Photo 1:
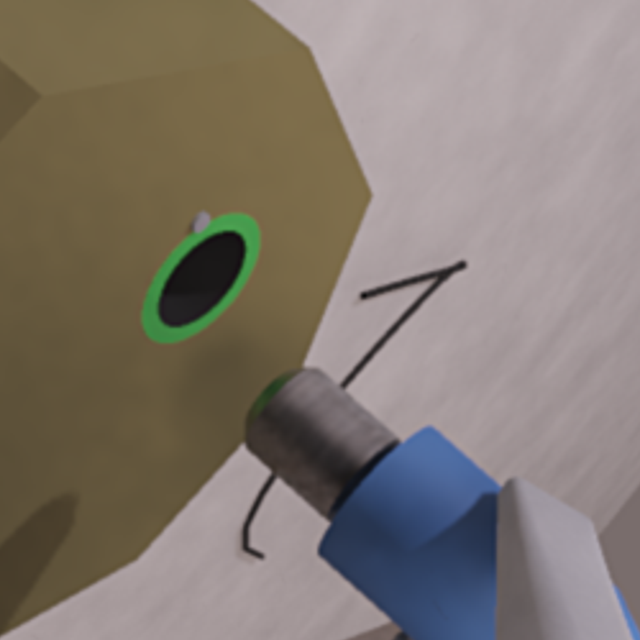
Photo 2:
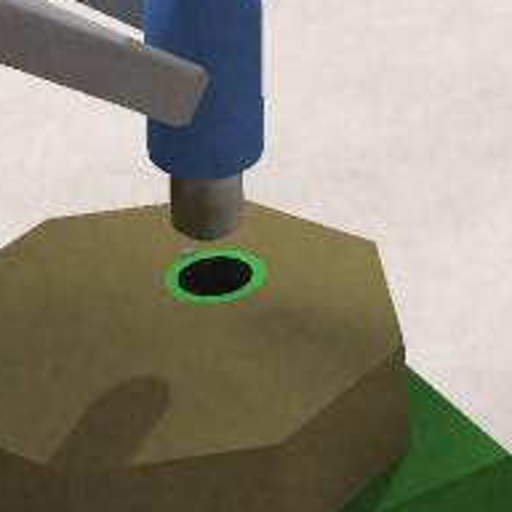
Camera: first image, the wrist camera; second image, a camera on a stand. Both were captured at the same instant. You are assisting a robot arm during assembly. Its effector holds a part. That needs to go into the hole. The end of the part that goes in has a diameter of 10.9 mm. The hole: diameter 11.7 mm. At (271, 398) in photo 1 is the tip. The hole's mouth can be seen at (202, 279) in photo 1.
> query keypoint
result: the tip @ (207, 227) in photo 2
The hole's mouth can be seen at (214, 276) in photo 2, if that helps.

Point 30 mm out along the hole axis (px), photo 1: (428, 474)
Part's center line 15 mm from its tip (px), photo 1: (384, 498)
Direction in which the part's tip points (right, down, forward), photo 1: [-0.75, -0.66, 0.04]
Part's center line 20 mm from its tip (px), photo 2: (204, 114)
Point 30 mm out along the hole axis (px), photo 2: (197, 105)
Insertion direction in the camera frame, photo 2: [0.02, 0.89, 0.45]
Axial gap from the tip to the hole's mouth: 12.1 mm
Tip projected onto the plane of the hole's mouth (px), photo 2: (214, 295)
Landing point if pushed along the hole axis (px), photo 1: (185, 323)
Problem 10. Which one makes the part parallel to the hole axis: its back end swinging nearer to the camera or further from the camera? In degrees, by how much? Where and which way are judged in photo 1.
6 degrees nearer
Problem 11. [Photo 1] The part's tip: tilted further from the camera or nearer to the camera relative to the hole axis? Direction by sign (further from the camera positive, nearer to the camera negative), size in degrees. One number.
-6
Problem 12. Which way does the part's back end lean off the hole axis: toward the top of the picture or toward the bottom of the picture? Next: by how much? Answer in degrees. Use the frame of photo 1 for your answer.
0 degrees
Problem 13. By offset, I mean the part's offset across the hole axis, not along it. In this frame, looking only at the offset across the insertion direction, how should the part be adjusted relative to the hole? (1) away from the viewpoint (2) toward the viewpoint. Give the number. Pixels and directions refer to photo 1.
2
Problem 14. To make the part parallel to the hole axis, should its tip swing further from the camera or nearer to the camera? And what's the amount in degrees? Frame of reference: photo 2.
4 degrees nearer
